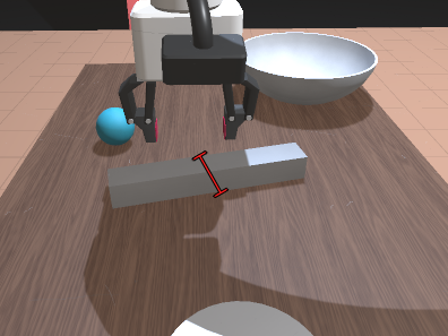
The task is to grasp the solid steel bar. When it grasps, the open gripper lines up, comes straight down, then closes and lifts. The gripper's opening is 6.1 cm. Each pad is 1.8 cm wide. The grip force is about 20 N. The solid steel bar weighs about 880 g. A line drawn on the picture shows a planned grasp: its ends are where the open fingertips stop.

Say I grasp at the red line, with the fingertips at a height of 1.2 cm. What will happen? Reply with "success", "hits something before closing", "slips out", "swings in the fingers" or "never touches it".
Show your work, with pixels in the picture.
Open fingertips: (199, 155) and (220, 192)
Way in: clear.
The fingers overlap it by 1.1 cm from their tips.
Width at the pads: 2.7 cm
Once gripped, the pads press on it head-on.
Weight: about 880 g
Center of mass: (209, 173), 0.1 cm horizontally from the middle of where it's gripped
The pads can hold that.
Answer: success
